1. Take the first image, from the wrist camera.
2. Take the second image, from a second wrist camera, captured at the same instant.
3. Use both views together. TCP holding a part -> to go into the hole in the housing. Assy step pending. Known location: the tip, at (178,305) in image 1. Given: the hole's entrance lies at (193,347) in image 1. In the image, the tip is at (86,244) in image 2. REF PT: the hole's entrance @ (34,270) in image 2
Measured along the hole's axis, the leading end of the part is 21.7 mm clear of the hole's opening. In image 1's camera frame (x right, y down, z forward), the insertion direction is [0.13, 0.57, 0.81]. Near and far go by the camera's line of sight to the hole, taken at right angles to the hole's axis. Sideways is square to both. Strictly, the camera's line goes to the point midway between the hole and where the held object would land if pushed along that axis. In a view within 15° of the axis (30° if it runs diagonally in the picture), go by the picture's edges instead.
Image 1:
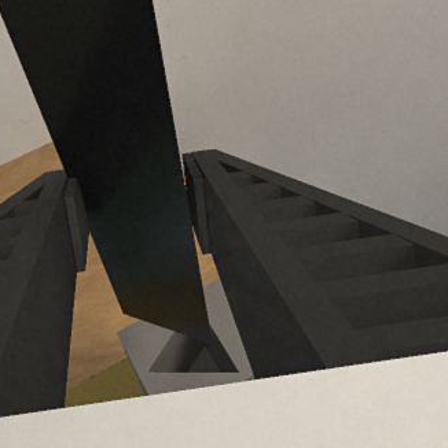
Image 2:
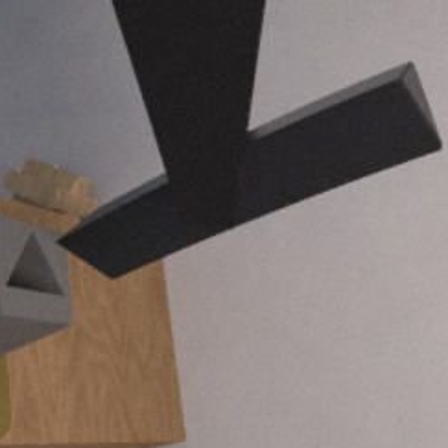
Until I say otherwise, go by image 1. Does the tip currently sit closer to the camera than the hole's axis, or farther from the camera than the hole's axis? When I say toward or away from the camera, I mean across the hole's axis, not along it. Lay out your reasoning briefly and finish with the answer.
Image 1: tip at (178,305), hole at (193,347)
Image 2: tip at (86,244), hole at (34,270)
Let g be the gap along the axis, d the offset away from image 1's camera, and s the offset to the right in image 1
s ≈ -1.2 mm
In image 1 it looks 10.0 mm out along the axis: 0.39 g + 0.92 d + 0.01 s = 10.0
In image 2 it looks 16.5 mm out along the axis: 0.7 g + 0.5 d - 0.52 s = 16.5
Solving: g = 21.4 mm, d = 1.8 mm
=> Farther

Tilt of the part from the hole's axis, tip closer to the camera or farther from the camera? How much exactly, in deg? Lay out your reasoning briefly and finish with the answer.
Tip at (178,305)
50 mm back along its center line: (146,180)
If it were straight, that would be at (145,179)
The difference has a component of 1.6 px closer to the camera
At about 4.57 px/mm, that's 1.6 / 4.57 = 0.4 mm
Its back end leans asin(0.4 / 50) = 0° that way
=> 0 degrees

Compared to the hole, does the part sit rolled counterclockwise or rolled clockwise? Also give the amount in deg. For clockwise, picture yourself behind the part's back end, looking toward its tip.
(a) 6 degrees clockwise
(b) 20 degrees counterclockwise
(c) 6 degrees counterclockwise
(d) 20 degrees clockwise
d
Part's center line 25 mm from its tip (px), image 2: (151,211)
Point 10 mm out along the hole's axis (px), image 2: (55,259)
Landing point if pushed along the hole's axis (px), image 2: (39,269)
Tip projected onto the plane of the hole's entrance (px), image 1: (187,342)

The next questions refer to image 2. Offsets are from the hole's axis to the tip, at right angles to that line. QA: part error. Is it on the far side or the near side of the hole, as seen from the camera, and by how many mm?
Far side, 2.0 mm

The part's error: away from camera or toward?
Away from the camera.
